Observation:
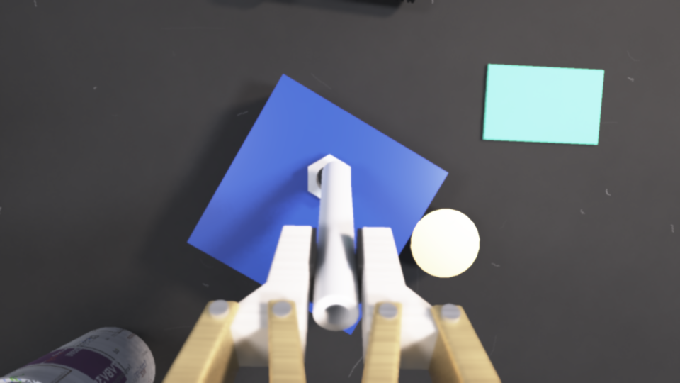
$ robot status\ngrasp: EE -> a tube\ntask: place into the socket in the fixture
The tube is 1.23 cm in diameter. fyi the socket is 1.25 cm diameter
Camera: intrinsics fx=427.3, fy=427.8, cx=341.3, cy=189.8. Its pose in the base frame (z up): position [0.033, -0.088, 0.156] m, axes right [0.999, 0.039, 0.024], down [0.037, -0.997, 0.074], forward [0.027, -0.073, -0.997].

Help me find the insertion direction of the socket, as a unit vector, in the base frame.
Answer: [0.00, 0.00, -1.00]
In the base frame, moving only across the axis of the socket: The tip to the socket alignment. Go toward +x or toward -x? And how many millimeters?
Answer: 2.8 mm -x
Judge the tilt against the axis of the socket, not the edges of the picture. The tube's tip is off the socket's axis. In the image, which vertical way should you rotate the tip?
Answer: Down
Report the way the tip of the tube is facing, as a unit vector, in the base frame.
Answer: [-0.01, 0.39, -0.92]
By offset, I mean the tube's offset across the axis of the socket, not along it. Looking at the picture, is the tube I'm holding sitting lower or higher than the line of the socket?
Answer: higher
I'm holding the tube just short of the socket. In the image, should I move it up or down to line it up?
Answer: down
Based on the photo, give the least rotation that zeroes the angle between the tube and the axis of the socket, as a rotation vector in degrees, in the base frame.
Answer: [-23, 0, 0]
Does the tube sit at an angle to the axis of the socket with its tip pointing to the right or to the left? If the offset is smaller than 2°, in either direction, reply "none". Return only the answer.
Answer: none
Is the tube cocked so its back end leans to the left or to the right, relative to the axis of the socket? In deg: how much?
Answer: 1° left
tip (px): [335, 173]
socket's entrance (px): [329, 179]
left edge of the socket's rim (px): [316, 179]
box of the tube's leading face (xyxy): [322, 160, 349, 185]
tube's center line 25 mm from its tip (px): [336, 200]
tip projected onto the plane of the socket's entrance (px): [335, 172]
